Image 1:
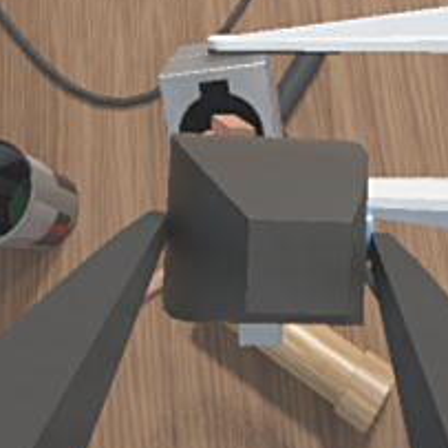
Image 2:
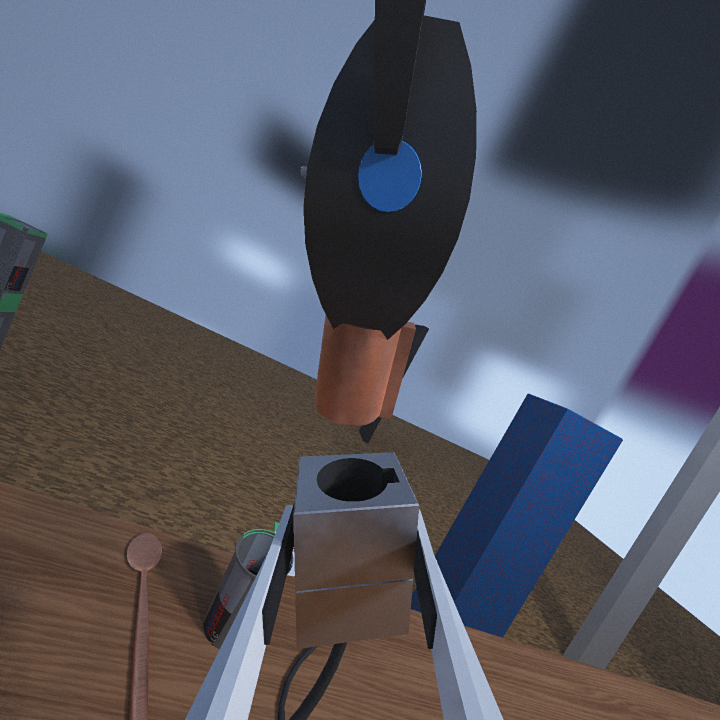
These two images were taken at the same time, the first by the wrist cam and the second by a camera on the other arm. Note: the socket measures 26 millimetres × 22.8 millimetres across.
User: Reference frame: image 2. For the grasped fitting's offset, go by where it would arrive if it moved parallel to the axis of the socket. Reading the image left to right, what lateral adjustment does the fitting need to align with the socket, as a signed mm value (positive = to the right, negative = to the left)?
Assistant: +2.0 mm
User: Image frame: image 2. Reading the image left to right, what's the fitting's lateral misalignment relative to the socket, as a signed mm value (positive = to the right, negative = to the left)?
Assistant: -2.0 mm
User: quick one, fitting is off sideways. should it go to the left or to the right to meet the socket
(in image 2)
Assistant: to the right
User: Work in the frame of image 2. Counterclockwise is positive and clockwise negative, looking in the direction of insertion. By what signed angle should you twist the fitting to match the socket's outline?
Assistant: +12°
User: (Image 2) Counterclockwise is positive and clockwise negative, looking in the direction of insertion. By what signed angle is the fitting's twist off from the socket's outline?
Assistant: -12°
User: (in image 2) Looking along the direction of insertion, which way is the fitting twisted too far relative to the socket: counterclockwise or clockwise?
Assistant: clockwise
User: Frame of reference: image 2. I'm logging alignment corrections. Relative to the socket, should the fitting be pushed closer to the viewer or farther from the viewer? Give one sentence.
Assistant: It should be pushed farther from the viewer.
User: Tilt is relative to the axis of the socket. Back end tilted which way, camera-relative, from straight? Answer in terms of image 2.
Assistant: Toward the camera.
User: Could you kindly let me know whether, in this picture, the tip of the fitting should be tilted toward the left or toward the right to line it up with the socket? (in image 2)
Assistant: The tip should be tilted toward the right.
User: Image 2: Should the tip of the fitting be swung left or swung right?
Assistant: It should be swung right.
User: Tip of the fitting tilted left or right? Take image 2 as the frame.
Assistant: Left
